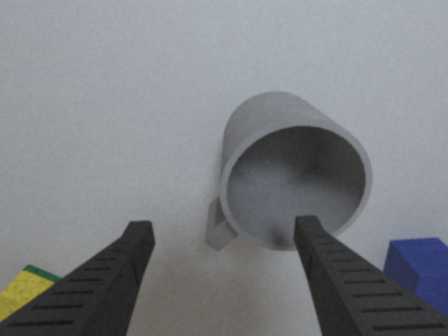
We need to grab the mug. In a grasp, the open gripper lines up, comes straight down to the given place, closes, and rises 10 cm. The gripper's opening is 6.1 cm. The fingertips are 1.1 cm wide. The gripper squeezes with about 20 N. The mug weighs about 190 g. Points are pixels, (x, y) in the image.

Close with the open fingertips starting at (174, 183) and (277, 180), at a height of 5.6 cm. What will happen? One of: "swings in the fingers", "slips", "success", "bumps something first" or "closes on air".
success
